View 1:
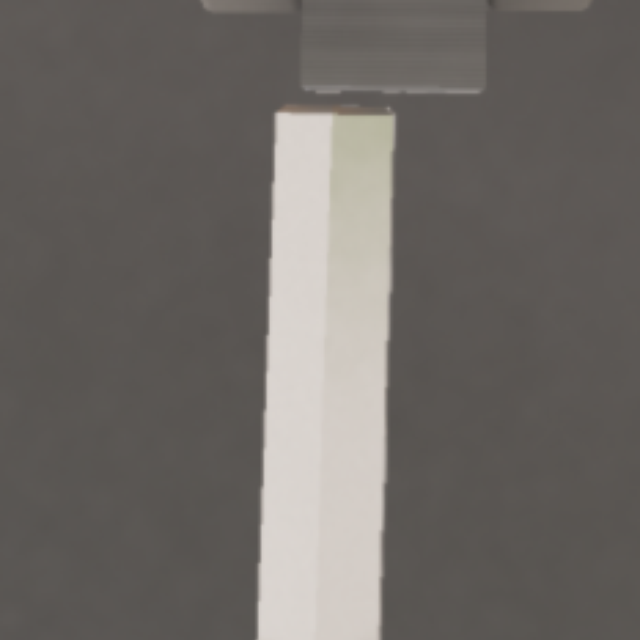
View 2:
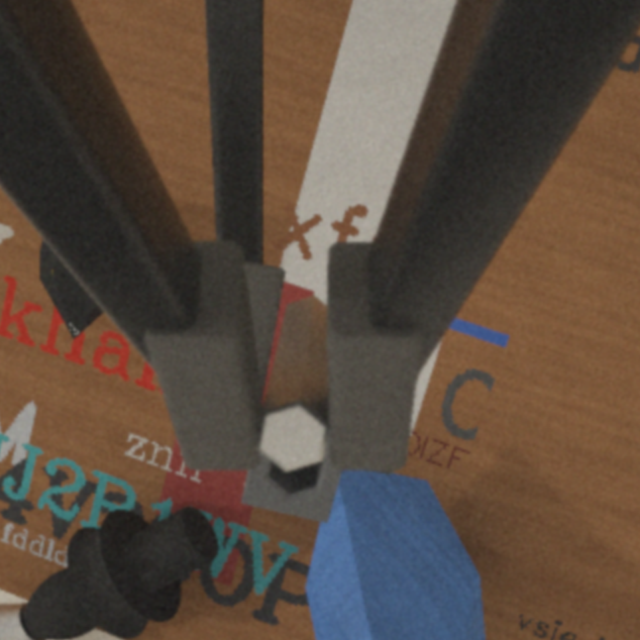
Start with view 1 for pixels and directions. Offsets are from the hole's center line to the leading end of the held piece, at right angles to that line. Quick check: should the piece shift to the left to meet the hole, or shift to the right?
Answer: It should shift to the right.

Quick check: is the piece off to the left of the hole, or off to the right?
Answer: It's off to the left.

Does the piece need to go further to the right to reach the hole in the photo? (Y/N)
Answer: Y

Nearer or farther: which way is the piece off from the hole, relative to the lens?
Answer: Nearer

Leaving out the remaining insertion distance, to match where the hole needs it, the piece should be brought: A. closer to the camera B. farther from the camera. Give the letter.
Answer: B
